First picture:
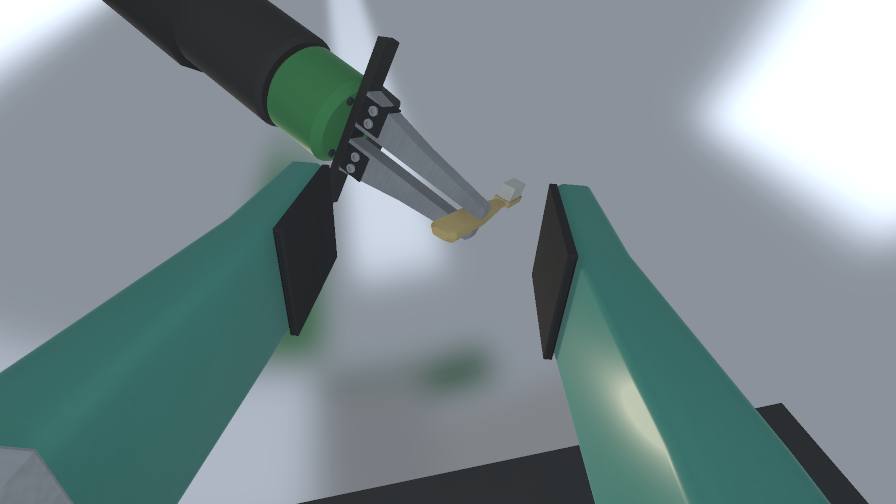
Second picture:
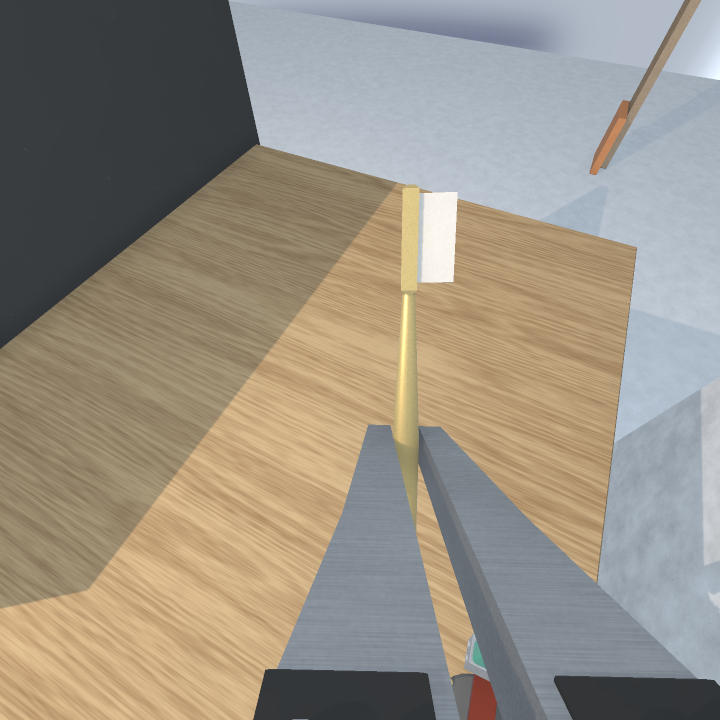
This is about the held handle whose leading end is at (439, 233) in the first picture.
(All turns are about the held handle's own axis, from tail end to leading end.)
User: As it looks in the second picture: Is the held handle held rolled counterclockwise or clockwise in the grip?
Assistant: clockwise

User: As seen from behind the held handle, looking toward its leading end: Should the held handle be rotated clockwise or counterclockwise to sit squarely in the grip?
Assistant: counterclockwise

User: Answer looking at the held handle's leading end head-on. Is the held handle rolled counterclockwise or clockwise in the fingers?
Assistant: counterclockwise

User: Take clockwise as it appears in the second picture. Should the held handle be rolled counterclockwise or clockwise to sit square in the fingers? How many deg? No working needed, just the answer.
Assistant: counterclockwise, 8.2 deg

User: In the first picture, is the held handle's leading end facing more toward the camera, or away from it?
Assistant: toward
